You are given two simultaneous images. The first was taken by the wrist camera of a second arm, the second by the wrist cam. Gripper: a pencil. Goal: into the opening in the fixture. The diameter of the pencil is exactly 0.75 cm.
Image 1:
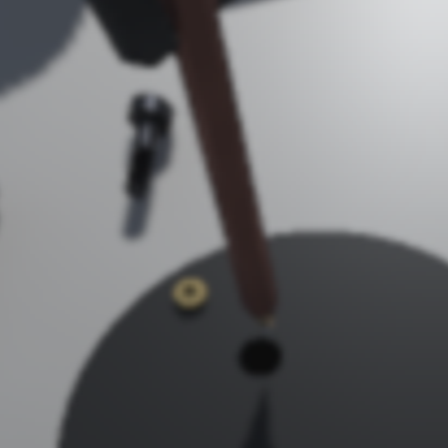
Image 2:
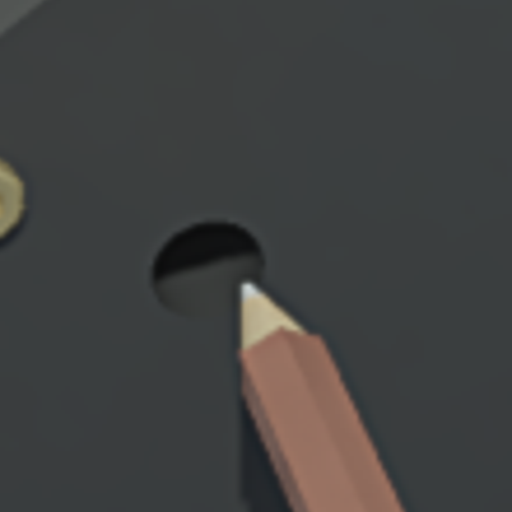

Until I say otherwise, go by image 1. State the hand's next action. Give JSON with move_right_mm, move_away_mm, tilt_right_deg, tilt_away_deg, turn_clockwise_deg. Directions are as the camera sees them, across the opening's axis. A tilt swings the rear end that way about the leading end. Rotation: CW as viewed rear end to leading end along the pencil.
{"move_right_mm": -2.8, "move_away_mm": -1.9, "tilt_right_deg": 0, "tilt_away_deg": 0, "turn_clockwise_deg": 0}
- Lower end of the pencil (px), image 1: (267, 329)
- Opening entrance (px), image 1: (260, 357)
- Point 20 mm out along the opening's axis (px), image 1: (247, 309)
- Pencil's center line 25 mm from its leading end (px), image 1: (251, 264)
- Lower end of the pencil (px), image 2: (247, 287)
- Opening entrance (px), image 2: (208, 270)
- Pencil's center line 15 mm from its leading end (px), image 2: (296, 397)
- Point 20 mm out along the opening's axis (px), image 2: (269, 414)
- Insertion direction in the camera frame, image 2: [-0.32, -0.68, 0.66]
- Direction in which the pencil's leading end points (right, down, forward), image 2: [-0.32, -0.68, 0.66]
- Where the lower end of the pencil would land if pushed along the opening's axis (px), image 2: (225, 237)
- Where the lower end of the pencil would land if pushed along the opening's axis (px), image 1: (271, 346)
